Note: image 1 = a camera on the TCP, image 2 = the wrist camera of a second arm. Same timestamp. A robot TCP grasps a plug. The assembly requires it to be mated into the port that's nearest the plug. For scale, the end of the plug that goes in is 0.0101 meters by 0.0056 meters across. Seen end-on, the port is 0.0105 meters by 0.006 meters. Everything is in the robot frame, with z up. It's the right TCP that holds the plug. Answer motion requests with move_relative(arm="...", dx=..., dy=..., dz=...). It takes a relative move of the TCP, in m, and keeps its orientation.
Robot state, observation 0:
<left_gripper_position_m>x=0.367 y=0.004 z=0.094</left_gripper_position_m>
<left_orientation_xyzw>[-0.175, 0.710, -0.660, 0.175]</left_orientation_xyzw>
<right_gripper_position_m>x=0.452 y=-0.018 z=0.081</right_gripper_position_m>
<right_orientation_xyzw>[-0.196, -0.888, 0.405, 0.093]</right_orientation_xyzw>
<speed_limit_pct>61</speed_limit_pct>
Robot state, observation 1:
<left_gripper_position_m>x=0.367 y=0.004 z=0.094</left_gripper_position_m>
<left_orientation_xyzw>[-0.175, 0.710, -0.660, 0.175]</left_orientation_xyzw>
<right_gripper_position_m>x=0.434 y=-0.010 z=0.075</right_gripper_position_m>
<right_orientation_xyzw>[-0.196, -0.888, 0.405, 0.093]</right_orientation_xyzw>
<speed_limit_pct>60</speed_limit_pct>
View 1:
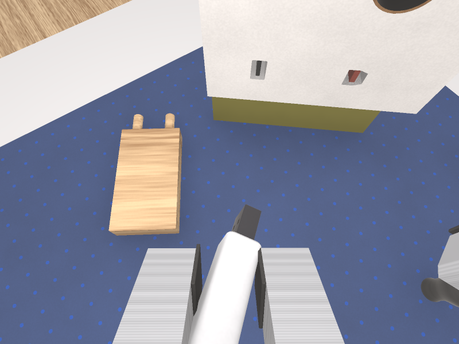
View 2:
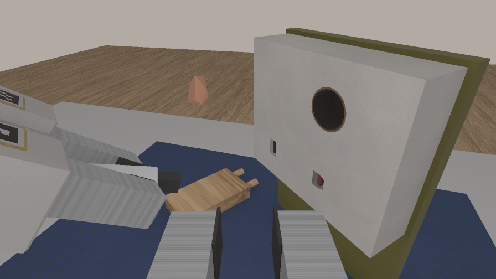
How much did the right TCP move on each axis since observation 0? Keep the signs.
x=-0.018 y=0.008 z=-0.006
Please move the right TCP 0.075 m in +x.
move_relative(arm="right", dx=0.075, dy=0.000, dz=0.000)
